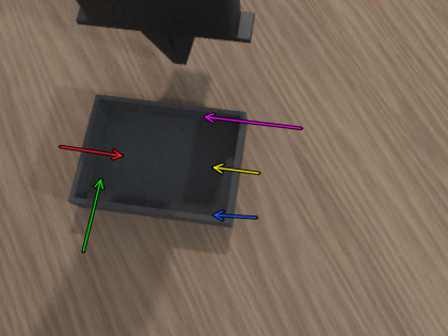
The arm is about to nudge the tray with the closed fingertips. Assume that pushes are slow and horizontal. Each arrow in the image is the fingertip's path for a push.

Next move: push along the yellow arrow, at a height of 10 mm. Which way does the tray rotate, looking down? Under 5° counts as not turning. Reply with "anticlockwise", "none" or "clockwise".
none
